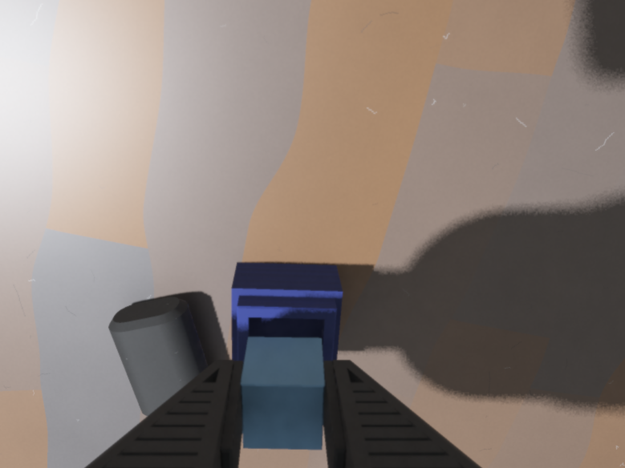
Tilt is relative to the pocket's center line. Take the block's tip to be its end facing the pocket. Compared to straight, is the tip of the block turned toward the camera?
Yes
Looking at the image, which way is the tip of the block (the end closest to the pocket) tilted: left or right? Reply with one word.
right
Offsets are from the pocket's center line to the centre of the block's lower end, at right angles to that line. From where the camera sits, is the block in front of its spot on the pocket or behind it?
behind
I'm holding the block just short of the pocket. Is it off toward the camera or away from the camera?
It's off away from the camera.
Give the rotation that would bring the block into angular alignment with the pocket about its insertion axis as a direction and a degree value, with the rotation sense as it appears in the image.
clockwise 1.9 deg
